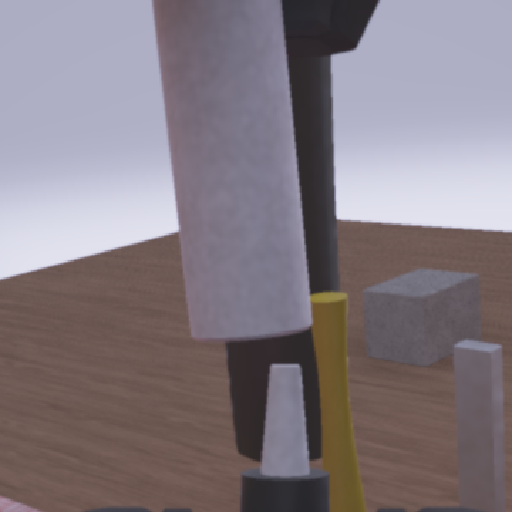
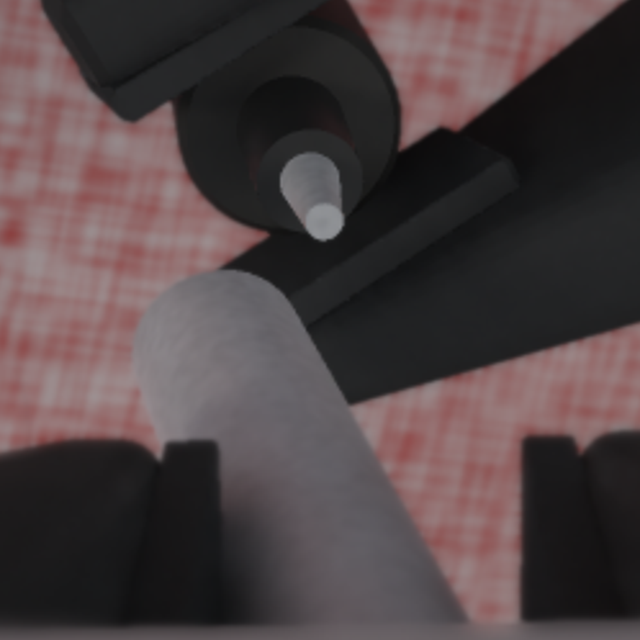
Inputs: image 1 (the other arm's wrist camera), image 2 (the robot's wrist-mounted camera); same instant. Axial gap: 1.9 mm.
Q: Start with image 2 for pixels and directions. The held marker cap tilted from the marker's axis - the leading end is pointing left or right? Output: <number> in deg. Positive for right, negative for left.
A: -6
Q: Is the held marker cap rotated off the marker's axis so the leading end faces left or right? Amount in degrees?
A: left, 6°
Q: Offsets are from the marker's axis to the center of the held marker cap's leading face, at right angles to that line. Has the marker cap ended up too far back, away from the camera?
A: Yes
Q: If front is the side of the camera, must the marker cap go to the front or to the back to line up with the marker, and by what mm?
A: To the front, 4.6 mm.
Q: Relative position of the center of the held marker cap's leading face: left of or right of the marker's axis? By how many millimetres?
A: left, 7.1 mm
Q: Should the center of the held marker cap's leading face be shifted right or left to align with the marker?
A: right
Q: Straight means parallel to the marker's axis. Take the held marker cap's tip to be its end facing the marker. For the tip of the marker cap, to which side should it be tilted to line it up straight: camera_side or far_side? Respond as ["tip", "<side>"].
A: ["tip", "far_side"]
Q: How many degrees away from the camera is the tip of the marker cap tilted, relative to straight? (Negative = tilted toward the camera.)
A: -4°
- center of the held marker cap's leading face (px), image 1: [252, 333]
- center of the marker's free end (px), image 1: [285, 365]
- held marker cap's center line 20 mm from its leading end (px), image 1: [221, 51]
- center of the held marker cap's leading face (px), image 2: [216, 347]
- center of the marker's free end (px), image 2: [324, 221]
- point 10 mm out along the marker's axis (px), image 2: [347, 286]
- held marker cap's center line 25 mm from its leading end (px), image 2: [328, 591]
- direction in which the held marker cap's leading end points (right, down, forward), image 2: [-0.24, -0.39, 0.89]
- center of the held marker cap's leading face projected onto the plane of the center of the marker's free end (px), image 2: [214, 334]
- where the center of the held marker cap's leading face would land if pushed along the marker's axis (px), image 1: [252, 359]
